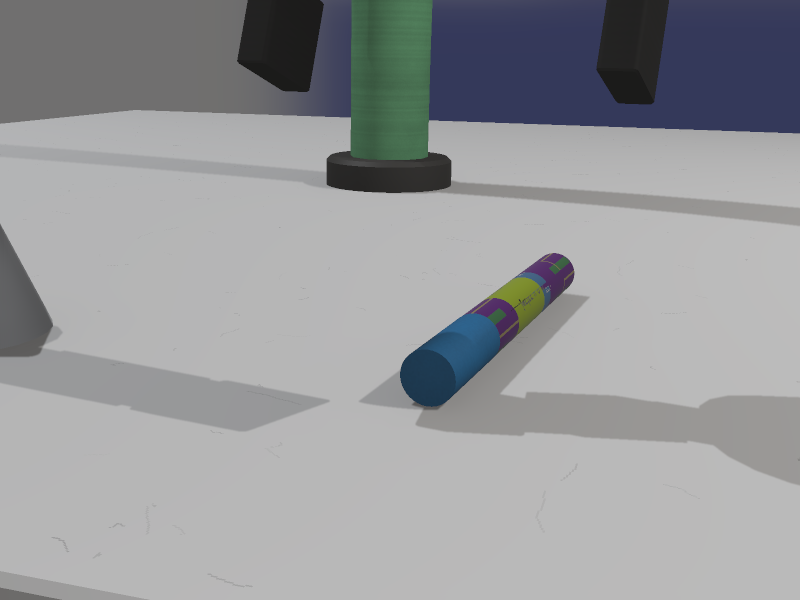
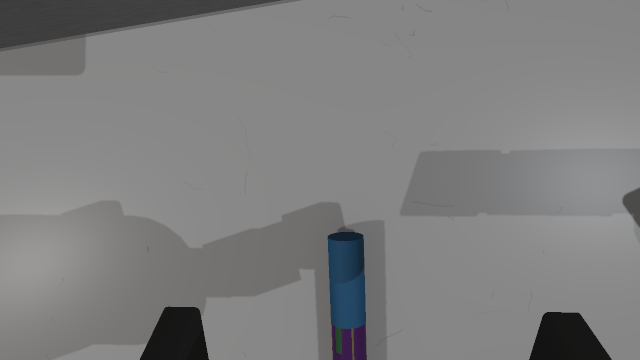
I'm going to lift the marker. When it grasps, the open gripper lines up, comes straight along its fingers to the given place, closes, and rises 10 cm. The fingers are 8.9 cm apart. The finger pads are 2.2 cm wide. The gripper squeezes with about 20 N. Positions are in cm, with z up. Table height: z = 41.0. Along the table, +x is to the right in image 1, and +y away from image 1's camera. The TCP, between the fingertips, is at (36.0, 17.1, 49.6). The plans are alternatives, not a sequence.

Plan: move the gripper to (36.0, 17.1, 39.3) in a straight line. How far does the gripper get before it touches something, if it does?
About 8.1 cm

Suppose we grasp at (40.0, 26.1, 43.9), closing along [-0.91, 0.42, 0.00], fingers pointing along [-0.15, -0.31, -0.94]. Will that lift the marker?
No.

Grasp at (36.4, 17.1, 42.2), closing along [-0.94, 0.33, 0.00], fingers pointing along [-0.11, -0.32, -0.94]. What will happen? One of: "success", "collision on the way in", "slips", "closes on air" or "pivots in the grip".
success

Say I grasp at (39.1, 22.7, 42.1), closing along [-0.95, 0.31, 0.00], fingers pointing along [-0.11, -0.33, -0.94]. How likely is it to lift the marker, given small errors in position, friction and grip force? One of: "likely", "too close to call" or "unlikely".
likely

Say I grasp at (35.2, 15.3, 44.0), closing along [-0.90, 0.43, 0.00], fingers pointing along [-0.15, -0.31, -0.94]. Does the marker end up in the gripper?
No

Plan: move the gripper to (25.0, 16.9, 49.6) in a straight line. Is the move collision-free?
Yes.

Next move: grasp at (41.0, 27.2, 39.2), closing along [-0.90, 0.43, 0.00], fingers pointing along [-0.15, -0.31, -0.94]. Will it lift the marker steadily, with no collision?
No.
